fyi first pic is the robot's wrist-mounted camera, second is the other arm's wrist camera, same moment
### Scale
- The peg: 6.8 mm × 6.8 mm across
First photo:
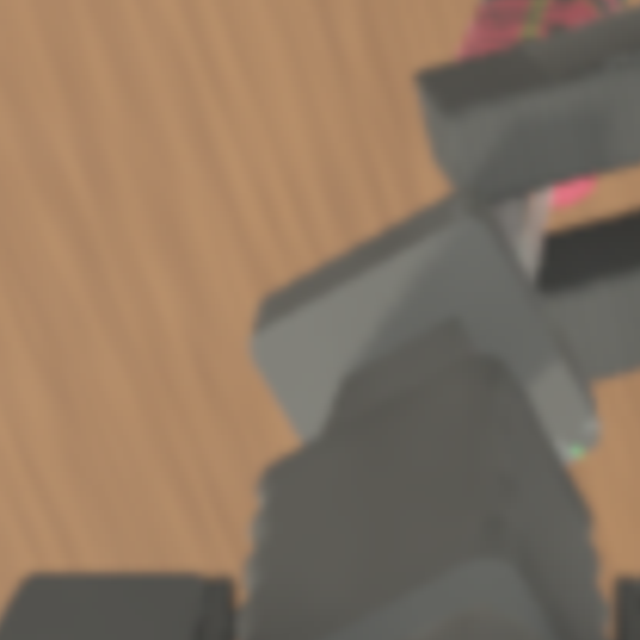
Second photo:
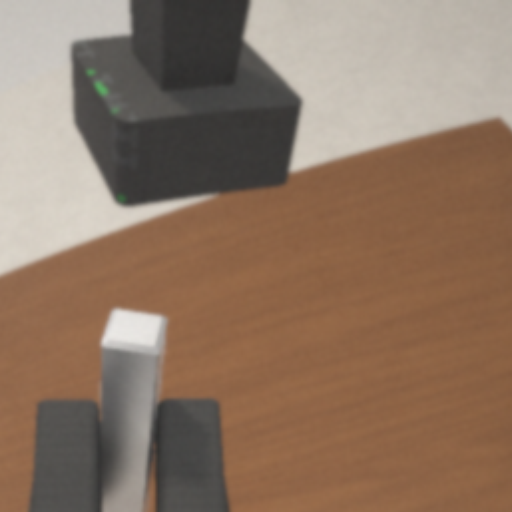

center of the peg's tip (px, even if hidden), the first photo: [474, 300]
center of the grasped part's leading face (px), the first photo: [425, 350]
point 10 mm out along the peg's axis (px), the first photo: [464, 337]
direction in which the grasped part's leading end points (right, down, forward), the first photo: [0.00, -0.20, 0.98]
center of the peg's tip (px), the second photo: [135, 327]
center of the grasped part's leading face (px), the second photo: [176, 149]
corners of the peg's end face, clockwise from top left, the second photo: [115, 308], [163, 315], [156, 348], [105, 340]
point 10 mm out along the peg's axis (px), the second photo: [139, 259]
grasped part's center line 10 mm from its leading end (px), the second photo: [182, 60]
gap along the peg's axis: 23.3 mm
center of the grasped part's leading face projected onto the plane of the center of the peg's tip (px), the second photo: [161, 323]
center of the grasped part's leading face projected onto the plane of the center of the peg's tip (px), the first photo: [453, 261]
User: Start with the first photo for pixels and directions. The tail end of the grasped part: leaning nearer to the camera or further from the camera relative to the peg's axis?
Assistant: nearer
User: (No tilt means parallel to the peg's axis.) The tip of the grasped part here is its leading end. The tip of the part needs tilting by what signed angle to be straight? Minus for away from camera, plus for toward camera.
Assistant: +2°
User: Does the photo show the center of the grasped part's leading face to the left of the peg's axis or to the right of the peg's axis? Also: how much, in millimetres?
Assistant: 2.3 mm left
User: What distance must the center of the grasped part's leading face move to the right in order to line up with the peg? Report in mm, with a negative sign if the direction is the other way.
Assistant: 2.3
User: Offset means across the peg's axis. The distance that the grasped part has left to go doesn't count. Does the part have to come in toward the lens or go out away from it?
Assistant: out
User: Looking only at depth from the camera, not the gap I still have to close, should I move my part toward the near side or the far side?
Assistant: Toward the far side.
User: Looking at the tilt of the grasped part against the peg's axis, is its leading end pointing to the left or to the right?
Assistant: left
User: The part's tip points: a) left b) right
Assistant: a
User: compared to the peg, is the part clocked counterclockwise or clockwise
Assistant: counterclockwise
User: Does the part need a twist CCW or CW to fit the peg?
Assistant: It needs a 28° twist CW.
